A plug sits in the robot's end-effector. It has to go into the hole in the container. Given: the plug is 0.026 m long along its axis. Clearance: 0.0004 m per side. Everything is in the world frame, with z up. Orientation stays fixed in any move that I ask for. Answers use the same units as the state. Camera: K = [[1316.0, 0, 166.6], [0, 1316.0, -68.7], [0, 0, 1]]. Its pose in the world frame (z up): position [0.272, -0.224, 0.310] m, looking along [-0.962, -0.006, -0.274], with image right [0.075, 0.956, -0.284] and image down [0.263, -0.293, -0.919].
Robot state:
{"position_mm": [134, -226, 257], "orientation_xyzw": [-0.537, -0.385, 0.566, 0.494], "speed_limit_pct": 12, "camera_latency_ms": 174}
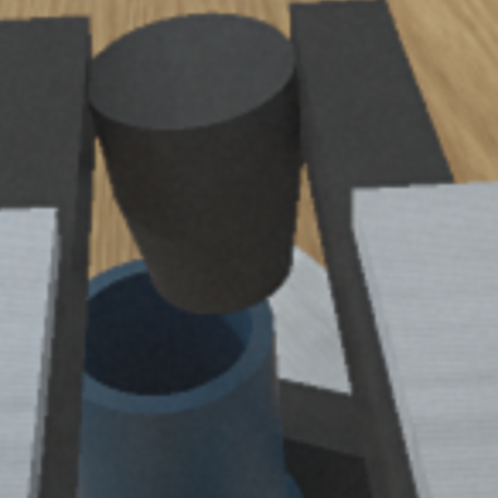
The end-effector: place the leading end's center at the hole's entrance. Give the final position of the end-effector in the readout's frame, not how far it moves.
[128, -235, 248]
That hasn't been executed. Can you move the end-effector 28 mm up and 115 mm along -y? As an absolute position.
[134, -341, 285]
